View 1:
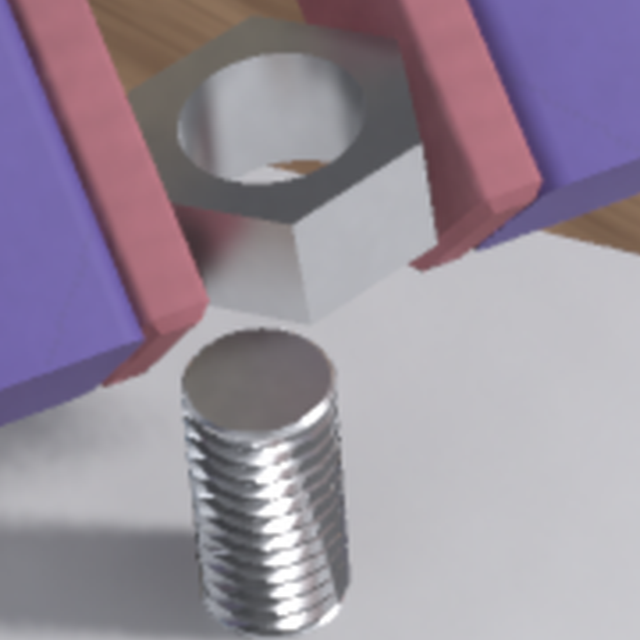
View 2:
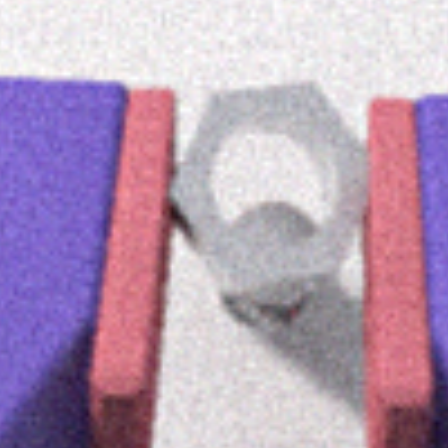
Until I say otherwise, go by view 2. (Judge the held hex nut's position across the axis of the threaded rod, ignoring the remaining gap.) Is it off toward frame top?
Yes

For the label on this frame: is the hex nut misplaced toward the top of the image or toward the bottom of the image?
Top

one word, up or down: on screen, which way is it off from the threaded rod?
up

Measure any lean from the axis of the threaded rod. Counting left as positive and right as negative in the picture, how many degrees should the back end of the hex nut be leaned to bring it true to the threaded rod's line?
4°

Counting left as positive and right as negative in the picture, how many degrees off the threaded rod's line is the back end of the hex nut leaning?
-4°

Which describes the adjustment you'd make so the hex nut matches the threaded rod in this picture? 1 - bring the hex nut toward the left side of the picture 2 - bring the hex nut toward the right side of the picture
2

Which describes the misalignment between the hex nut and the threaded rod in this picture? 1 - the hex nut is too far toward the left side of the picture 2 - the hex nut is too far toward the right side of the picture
1

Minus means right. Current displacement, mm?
1.1 mm

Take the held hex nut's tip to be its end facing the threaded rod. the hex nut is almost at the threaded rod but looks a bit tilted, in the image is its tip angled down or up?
its tip is angled up.

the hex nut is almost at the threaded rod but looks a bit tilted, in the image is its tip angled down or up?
its tip is angled up.
